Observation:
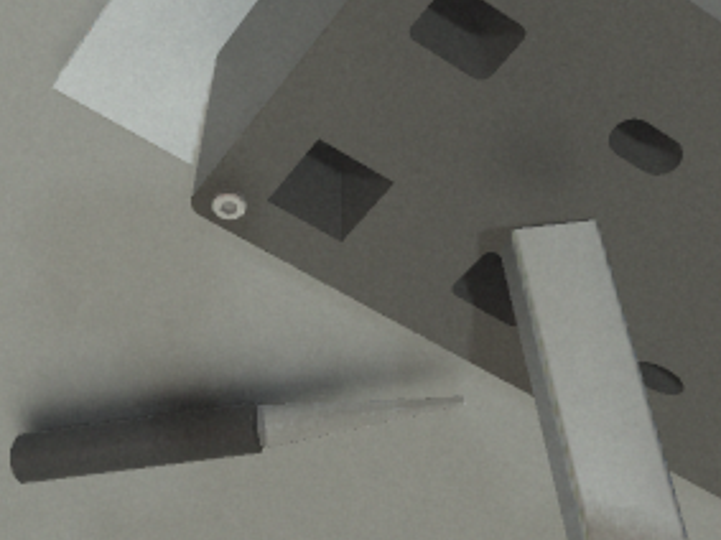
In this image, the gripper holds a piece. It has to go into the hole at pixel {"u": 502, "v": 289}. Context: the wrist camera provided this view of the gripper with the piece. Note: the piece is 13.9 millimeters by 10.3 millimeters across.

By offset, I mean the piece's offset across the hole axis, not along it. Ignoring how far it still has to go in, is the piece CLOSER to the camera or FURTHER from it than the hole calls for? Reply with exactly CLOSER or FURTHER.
CLOSER

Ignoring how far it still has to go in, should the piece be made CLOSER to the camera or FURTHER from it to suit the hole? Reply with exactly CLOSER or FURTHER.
FURTHER

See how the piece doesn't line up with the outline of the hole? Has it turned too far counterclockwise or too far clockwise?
counterclockwise

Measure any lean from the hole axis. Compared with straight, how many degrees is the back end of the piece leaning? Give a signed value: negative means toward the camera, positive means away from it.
+30°

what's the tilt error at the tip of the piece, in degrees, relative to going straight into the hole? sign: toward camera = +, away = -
+30°

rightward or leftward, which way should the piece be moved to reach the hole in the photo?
leftward

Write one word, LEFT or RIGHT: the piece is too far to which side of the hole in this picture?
RIGHT

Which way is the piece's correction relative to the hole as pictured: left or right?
Left
